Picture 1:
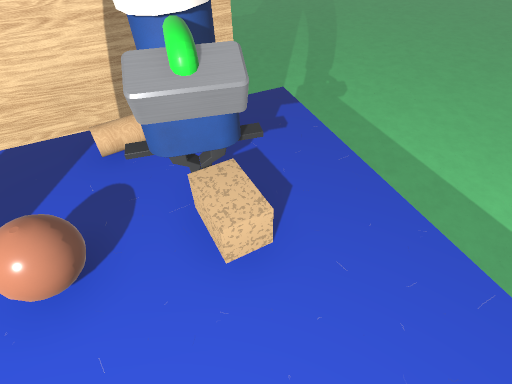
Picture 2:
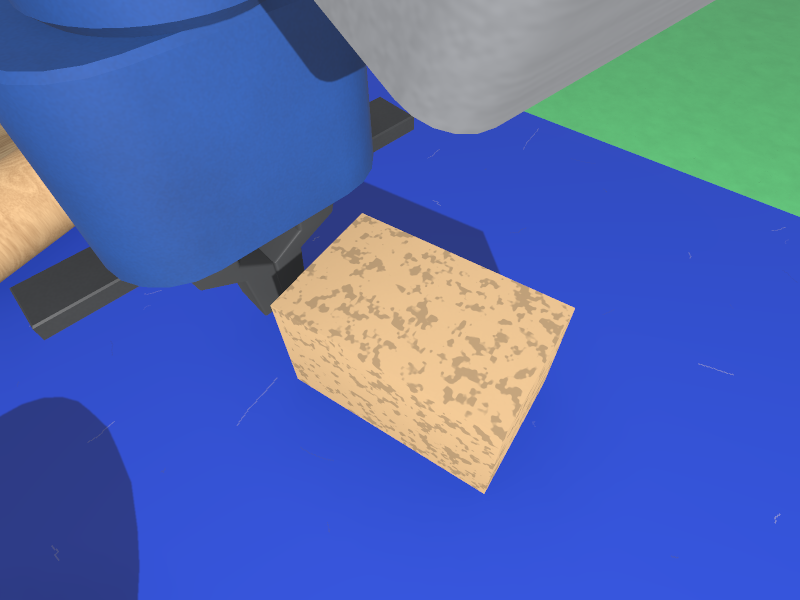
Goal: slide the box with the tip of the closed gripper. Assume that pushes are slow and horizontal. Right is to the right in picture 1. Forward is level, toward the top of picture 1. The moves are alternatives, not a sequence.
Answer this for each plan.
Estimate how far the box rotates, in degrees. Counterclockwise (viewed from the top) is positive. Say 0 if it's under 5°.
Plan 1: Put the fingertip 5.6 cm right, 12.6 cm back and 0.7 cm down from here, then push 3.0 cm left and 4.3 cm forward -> -15
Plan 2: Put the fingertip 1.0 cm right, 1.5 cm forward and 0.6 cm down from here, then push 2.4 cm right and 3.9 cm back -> -14
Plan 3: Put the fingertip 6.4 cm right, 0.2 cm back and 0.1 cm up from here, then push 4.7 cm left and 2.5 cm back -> 49
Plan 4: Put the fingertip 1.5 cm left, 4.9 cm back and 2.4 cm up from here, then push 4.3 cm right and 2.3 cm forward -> -44
